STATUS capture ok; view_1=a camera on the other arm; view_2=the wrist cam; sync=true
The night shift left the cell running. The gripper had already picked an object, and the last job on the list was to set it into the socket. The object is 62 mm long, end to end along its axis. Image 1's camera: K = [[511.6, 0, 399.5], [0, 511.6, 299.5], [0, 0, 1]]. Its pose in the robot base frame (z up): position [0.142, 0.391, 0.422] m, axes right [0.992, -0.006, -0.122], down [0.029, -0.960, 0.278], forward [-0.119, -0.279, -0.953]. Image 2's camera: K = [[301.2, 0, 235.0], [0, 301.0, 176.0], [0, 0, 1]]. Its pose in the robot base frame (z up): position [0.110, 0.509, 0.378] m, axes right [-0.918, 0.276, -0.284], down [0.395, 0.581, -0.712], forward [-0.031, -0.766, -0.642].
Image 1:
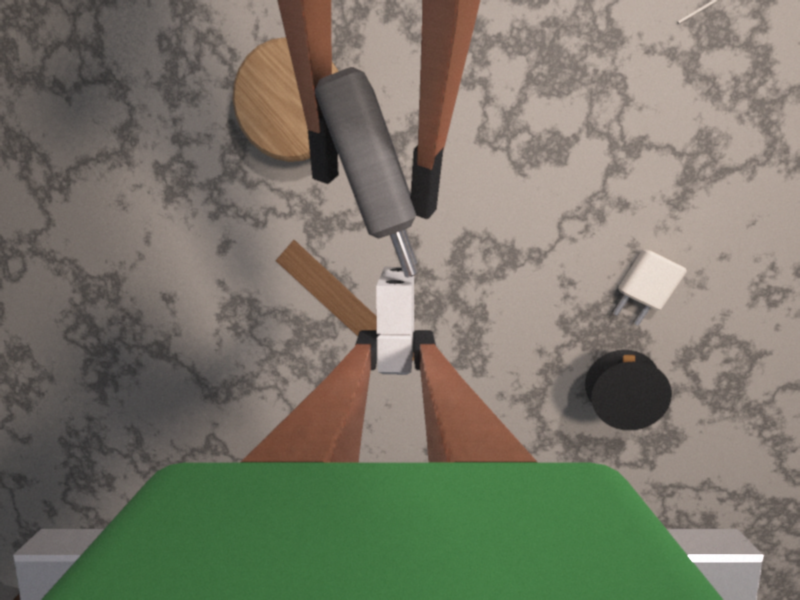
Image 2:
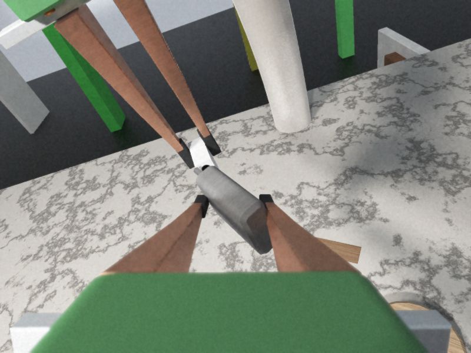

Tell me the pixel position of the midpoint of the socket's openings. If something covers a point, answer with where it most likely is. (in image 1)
(396, 275)
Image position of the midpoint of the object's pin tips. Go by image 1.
(412, 270)
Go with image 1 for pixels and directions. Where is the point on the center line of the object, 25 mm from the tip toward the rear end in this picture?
(386, 199)
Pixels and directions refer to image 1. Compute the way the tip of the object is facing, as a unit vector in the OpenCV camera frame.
[0.34, 0.92, 0.20]
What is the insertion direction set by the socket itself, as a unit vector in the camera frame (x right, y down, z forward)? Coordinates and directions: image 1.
[0.00, 0.96, 0.27]
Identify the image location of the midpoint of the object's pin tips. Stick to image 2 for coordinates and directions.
(202, 179)
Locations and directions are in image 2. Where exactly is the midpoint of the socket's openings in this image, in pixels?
(212, 178)
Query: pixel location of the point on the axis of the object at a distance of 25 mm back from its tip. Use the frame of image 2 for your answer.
(223, 197)
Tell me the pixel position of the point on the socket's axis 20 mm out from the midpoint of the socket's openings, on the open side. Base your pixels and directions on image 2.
(219, 197)
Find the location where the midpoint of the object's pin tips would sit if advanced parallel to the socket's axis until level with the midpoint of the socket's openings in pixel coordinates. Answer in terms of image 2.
(201, 176)
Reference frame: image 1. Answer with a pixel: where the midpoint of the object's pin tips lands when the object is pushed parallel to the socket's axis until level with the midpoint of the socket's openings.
(412, 279)
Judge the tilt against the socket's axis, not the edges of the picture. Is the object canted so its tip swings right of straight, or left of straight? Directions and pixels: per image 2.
Left
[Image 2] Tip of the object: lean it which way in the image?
Right
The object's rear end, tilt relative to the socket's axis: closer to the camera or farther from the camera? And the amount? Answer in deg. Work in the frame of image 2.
1.5° closer
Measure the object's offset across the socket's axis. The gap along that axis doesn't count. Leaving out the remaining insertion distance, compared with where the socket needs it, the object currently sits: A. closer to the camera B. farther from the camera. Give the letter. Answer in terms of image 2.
A
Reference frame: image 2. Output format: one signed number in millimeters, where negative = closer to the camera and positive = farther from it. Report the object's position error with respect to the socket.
-4.1
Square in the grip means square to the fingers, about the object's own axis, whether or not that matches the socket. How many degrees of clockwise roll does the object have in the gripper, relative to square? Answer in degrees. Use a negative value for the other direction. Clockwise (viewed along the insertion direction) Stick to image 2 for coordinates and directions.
-24.2
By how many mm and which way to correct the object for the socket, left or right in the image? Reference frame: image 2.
6.3 mm right
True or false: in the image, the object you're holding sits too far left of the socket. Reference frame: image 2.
True
